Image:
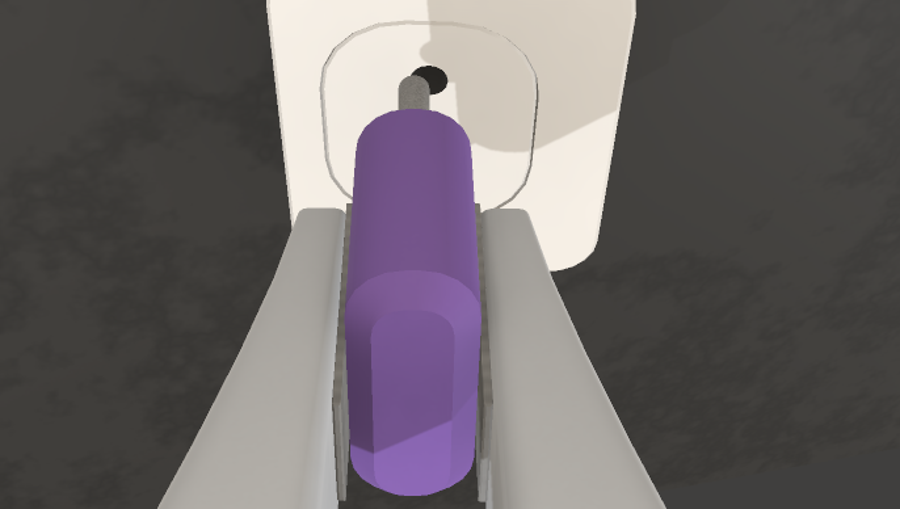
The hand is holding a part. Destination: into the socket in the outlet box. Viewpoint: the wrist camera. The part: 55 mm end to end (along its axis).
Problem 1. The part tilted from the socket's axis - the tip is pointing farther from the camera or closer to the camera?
Farther
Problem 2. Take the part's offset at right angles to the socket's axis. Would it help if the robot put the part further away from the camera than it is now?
Yes
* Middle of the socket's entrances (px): [428, 128]
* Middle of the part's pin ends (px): [413, 143]
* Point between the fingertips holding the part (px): [413, 251]
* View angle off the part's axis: 33°
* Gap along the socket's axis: 7.2 mm
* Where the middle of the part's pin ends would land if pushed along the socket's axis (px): [416, 110]
